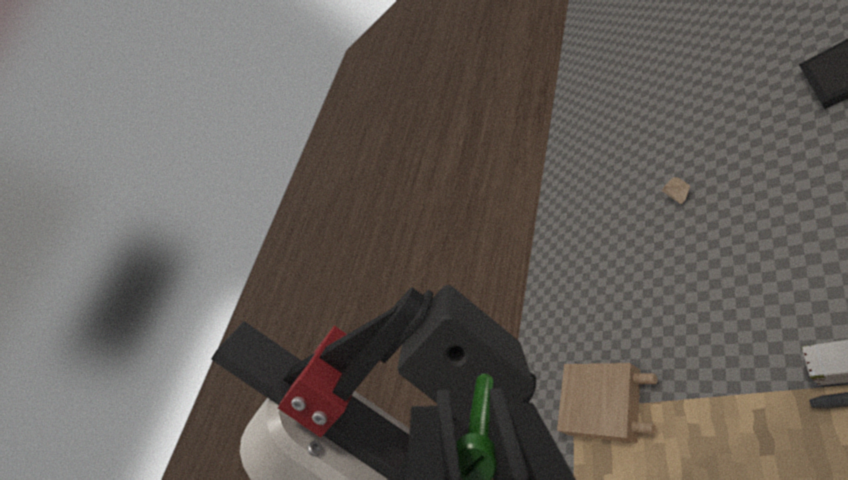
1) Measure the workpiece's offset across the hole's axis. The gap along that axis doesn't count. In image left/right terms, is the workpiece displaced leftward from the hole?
No

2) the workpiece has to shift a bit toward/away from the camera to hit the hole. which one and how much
away, 2.5 mm

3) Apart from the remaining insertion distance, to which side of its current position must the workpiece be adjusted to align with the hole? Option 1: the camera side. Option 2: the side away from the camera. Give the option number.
2

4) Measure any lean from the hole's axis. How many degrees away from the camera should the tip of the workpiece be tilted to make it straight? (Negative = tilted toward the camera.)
-4°

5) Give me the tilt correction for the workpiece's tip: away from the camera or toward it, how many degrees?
Toward the camera, 4°

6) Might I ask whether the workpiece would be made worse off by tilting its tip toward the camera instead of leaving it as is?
No

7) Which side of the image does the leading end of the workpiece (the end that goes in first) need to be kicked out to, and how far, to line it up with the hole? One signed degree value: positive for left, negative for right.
8°
